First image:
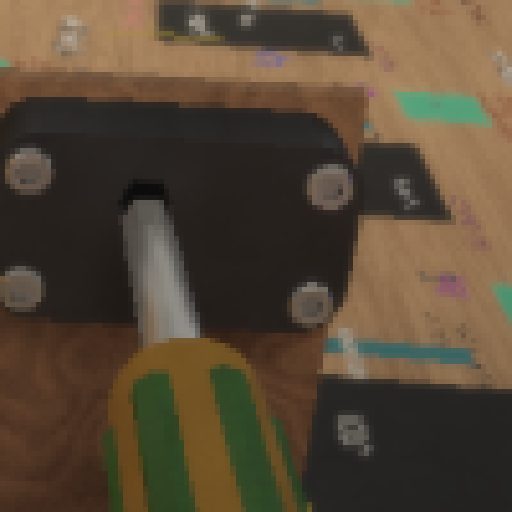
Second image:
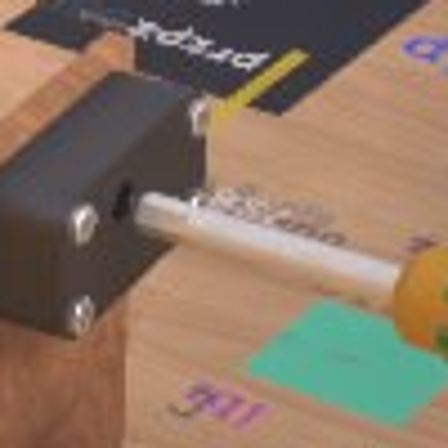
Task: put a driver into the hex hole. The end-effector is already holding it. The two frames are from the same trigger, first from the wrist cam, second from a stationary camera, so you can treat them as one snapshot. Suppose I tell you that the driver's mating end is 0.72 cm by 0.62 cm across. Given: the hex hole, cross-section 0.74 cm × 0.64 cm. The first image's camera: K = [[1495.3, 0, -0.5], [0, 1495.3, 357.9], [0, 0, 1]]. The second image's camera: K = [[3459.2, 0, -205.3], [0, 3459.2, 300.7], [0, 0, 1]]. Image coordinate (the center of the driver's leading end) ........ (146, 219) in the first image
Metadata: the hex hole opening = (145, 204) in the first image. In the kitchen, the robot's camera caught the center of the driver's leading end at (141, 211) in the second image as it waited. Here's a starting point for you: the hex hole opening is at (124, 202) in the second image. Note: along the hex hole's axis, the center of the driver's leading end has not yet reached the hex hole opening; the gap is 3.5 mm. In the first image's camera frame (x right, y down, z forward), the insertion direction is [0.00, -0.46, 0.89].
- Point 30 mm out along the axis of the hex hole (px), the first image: (165, 294)
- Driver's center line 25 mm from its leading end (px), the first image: (162, 297)
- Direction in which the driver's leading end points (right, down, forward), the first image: [0.00, -0.48, 0.88]
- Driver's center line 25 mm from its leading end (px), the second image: (273, 250)
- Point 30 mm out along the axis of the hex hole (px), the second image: (282, 247)
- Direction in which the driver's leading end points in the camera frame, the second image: [-0.84, -0.28, 0.47]
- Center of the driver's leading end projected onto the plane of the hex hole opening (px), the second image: (123, 205)
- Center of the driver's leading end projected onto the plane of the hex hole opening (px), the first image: (144, 209)

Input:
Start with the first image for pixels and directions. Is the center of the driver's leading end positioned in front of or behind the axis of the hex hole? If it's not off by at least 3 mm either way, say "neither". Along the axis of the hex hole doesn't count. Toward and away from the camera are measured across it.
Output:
neither

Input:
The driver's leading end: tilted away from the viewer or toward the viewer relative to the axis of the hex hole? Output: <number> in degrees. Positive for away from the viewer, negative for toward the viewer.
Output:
-1

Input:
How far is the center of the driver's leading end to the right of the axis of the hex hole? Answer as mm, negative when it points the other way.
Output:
0
